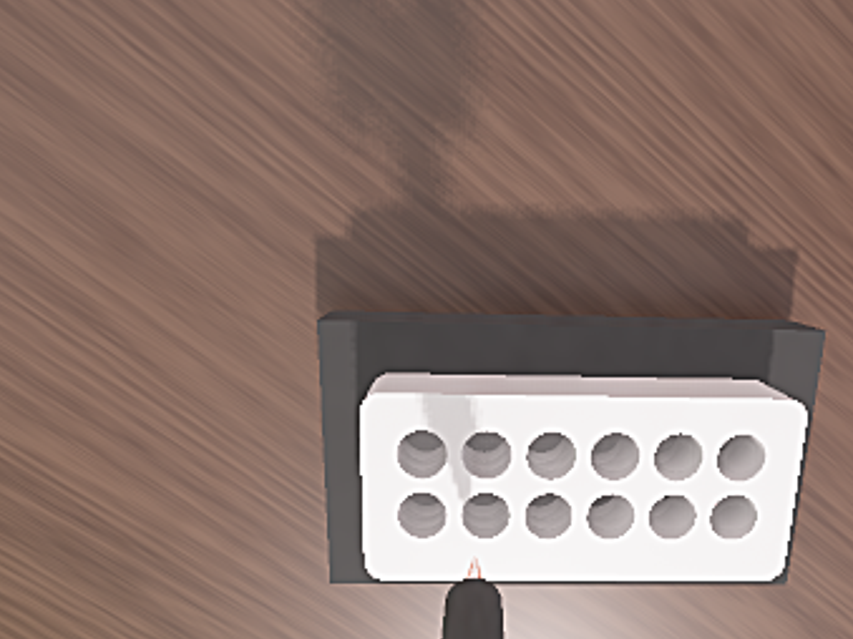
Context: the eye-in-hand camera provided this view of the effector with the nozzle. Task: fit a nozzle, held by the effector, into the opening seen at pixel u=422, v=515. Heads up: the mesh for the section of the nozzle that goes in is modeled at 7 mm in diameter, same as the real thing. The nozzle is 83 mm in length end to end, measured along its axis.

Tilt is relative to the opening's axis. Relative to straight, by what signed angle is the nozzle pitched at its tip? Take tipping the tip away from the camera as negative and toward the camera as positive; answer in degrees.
-2°
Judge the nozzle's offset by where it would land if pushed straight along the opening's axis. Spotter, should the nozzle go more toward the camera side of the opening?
Yes
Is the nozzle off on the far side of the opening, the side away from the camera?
Yes
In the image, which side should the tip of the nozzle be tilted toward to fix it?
Left
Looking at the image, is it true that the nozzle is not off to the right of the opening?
No
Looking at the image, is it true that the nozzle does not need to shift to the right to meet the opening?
Yes
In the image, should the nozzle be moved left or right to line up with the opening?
Left
